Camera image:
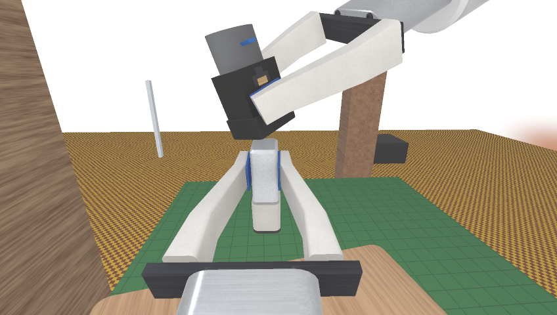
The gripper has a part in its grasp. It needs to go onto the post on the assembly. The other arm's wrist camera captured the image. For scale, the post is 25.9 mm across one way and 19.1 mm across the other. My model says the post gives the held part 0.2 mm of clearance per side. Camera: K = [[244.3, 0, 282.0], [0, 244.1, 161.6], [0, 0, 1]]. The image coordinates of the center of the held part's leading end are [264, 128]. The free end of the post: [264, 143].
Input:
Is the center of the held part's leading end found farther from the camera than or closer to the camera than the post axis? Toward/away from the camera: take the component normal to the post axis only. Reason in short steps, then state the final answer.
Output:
Leading end at [264, 128], post at [264, 143]
Gap along the axis ≈ 9.6 mm
Pushed straight on, it lands at [265, 140]
Its miss has a component of 3.2 px farther from the camera
Scale that way ≈ 0.51 px/mm
Offset = 3.2 / 0.51 = 6.3 mm
Answer: Farther
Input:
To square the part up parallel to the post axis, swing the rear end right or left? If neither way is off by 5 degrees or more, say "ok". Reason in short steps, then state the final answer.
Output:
Leading end at [264, 128]
50 mm back along its center line: [239, 55]
If it were straight, that would be at [261, 51]
The difference has a component of 23.3 px left
At about 1.59 px/mm, that's 23.3 / 1.59 = 14.7 mm
Its rear end leans asin(14.7 / 50) = 17° that way, so its leading end points right
Answer: Right
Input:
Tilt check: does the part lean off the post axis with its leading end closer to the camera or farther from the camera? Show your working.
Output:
If it were straight, the part would be seen about 72° from end-on
It's seen about 75° from end-on
Its rear end leans 75 - 72 = 3° farther from the camera, so its leading end points closer to the camera
Answer: Closer
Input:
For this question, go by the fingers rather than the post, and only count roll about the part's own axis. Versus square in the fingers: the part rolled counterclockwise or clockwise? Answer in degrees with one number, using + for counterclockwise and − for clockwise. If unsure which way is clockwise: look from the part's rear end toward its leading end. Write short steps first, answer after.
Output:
Across its leading end, its midline runs from [246, 139] to [281, 117]
Square in the fingers, that would run from [240, 138] to [288, 118]
So it's rolled about 29° counterclockwise
Answer: 29
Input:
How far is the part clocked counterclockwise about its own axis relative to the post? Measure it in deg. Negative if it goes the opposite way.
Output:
-40
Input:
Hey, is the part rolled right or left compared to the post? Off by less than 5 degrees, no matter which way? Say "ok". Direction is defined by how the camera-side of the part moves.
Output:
Left
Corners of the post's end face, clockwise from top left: [255, 138], [275, 138], [274, 149], [252, 150]
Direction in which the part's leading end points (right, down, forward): [0.30, 0.86, 0.41]
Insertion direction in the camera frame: [0.01, 0.90, 0.44]
